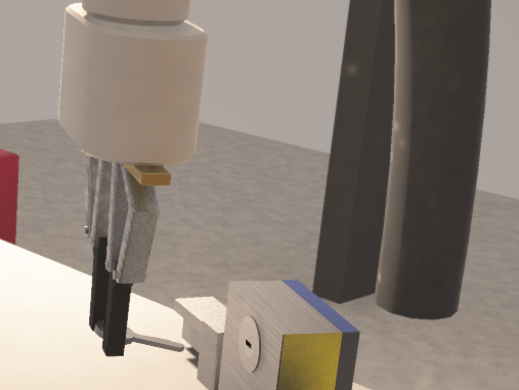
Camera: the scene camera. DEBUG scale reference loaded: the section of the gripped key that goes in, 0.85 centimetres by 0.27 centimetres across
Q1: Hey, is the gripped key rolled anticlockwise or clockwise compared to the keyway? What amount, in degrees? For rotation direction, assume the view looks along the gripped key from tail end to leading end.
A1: Unclear from this view: somewhere between 13.0 deg clockwise and 18.0 deg anticlockwise. I'd look again from closer, or from another side.
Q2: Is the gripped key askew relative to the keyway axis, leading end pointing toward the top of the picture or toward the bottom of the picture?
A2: Down
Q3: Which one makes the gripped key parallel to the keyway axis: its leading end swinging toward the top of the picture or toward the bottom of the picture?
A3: Up
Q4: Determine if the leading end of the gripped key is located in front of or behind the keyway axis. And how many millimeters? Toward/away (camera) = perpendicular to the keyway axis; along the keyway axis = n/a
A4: Behind, 0.8 mm
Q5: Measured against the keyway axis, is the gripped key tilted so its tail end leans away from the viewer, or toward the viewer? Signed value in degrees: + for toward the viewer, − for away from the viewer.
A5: -0.2
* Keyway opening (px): (248, 344)
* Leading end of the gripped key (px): (183, 347)
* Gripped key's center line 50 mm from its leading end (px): (95, 327)
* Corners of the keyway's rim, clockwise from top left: (246, 338), (251, 344), (251, 349), (245, 343)
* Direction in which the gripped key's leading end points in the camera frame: [0.94, 0.23, 0.24]
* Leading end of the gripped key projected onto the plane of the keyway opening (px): (248, 345)
